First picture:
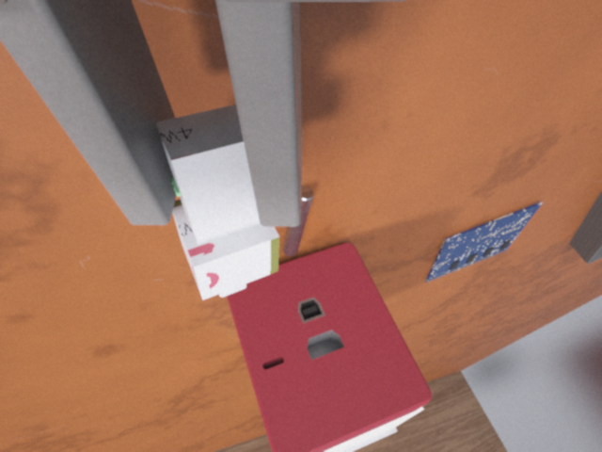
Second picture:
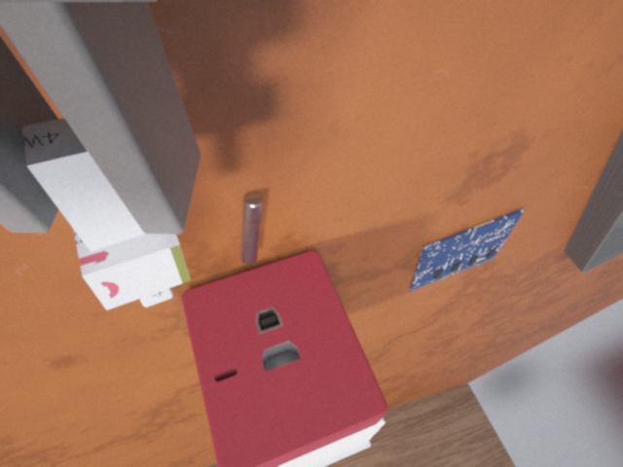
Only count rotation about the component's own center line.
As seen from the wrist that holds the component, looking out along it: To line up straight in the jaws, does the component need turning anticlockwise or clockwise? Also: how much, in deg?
Clockwise, 27.8°
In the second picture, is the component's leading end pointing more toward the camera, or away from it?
Away
